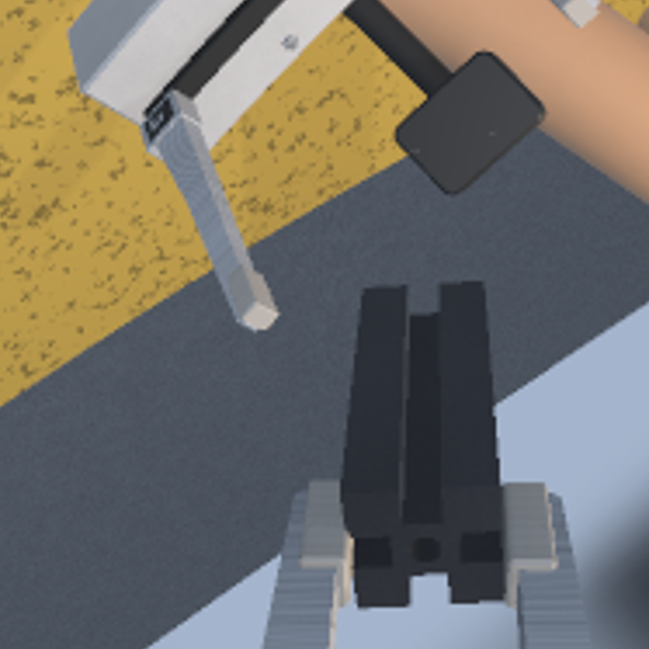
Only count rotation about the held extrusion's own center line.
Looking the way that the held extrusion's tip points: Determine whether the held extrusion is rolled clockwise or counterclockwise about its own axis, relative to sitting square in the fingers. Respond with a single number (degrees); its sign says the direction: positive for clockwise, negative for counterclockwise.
-4.6
